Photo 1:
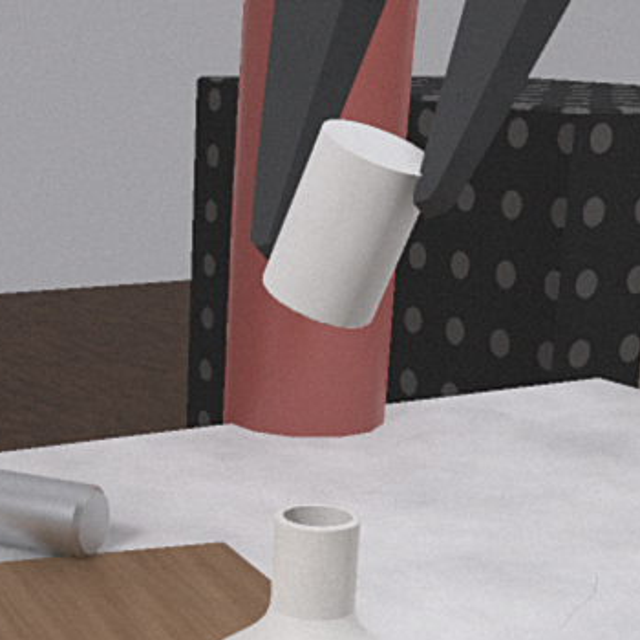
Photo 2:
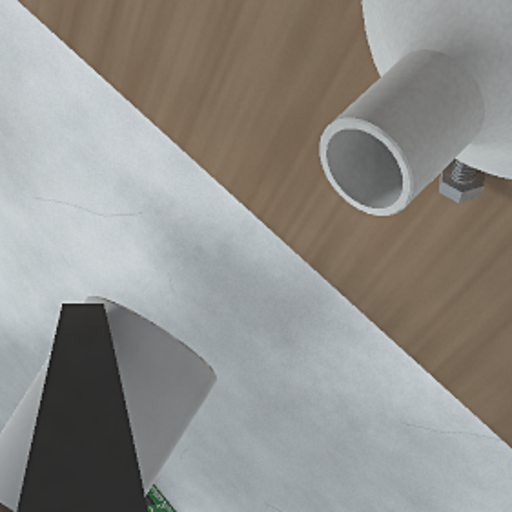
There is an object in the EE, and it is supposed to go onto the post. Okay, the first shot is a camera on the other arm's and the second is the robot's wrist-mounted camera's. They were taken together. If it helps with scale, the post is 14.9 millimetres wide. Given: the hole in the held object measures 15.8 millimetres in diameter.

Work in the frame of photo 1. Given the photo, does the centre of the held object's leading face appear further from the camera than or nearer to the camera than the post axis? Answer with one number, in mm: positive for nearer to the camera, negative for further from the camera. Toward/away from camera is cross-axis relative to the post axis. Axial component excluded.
3.3

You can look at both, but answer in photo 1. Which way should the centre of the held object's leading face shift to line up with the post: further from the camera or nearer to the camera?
further

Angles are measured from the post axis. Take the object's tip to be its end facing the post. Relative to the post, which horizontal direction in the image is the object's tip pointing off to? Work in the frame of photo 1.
Left

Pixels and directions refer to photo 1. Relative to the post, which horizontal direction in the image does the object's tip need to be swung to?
Right

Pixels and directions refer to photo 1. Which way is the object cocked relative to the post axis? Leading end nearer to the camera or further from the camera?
further

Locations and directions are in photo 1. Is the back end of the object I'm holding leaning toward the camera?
Yes.
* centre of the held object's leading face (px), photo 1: (317, 298)
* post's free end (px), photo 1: (317, 516)
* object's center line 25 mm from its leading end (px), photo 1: (374, 160)
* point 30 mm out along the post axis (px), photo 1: (327, 346)
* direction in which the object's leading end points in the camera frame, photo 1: [-0.32, 0.81, 0.49]
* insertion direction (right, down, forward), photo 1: [-0.02, 0.96, 0.29]
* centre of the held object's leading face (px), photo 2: (152, 338)
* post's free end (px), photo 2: (363, 169)
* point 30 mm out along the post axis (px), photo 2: (220, 306)
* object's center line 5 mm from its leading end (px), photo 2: (131, 372)
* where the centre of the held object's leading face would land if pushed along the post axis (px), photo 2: (339, 161)
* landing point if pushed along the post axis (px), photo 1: (305, 521)
